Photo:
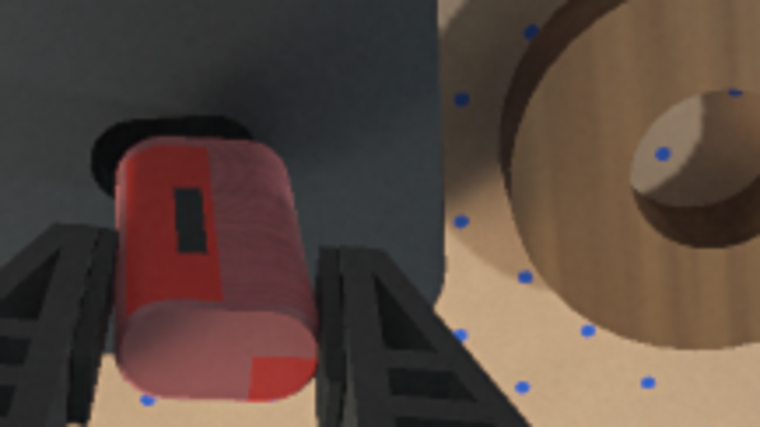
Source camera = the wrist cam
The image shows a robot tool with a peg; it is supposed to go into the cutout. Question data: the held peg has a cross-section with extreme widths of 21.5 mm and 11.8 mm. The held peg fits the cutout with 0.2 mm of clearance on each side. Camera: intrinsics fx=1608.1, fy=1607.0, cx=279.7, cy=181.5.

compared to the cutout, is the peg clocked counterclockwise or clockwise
clockwise
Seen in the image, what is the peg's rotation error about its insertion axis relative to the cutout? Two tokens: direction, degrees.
clockwise 9
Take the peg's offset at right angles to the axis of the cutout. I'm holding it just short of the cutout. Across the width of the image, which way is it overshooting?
To the right.
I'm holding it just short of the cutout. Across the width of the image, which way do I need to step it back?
To the left.
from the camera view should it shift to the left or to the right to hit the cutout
to the left
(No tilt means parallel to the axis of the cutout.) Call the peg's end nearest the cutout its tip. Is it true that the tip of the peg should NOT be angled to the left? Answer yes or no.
yes
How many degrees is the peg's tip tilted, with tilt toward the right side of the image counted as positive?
-5°
